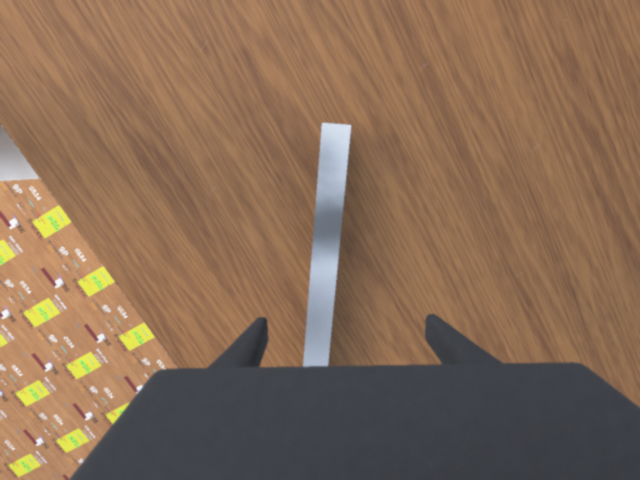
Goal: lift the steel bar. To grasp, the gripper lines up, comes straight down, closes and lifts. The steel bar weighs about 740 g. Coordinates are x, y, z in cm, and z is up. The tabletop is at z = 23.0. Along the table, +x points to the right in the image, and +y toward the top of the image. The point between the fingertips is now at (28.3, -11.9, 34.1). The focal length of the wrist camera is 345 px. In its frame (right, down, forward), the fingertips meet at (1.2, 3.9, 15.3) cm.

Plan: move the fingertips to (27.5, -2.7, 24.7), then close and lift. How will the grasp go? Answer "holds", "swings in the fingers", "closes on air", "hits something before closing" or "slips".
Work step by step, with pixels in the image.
Open fingertips: (271, 132) and (378, 130)
Their height above the table: 1.7 cm
Way in: clear.
The fingers overlap it by 1.0 cm from their tips.
Width at the pads: 1.8 cm
Once gripped, the pads press on it head-on.
Weight: about 740 g
Center of mass: (323, 266), 9.4 cm horizontally from the middle of where it's gripped
That's more twist than the pads can resist.
Answer: swings in the fingers

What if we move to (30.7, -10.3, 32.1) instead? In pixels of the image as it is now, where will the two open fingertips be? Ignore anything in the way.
(320, 280) and (463, 278)

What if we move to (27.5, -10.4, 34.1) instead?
(246, 298) and (407, 295)

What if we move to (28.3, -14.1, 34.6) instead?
(267, 380) and (425, 378)

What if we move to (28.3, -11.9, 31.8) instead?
(274, 308) and (412, 306)

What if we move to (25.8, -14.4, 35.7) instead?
(203, 403) and (371, 400)

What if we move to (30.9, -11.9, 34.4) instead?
(325, 332) and (486, 330)

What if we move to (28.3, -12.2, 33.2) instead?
(271, 326) and (418, 323)
